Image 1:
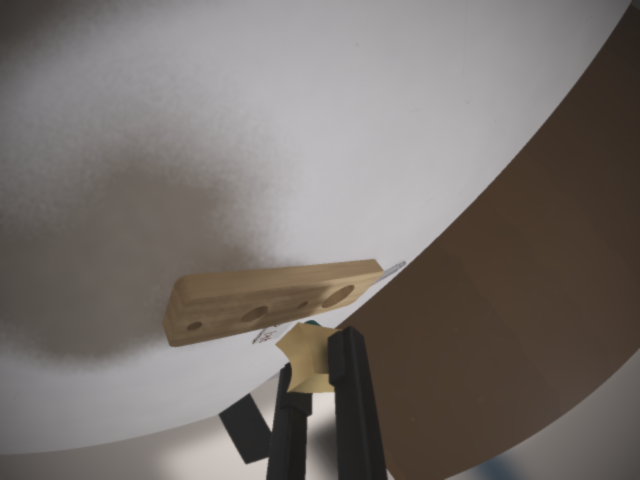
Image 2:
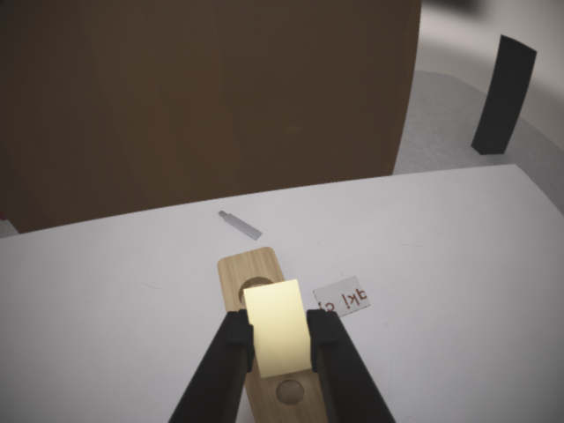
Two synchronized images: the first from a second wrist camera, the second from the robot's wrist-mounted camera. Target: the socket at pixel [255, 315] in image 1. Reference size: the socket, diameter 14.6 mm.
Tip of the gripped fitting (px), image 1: [309, 323]
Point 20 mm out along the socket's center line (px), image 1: [274, 351]
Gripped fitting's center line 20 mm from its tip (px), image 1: [319, 354]
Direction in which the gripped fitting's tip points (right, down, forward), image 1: [-0.28, -0.64, 0.71]
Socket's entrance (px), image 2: [289, 392]
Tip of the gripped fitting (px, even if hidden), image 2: [280, 327]
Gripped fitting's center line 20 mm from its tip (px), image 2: [279, 328]
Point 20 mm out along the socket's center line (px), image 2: [288, 389]
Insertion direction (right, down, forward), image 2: [0.05, 0.71, 0.71]
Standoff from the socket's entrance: 9.5 mm
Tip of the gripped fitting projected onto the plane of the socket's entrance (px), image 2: [281, 332]
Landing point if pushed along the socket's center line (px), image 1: [301, 310]
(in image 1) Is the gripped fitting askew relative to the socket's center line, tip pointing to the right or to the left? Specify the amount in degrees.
13° right
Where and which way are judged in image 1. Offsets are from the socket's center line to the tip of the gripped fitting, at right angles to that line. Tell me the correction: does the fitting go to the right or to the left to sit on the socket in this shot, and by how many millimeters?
To the left, 22.2 millimeters
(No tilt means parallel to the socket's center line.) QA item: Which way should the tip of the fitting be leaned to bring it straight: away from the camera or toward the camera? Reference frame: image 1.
The tip should be leaned 16° toward the camera.
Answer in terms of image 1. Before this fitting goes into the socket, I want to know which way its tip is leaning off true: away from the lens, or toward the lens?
Away from the lens
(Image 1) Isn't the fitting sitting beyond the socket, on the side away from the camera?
Yes
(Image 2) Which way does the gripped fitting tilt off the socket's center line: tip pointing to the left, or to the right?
Left
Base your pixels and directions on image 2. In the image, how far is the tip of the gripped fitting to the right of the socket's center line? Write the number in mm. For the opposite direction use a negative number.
-4.7
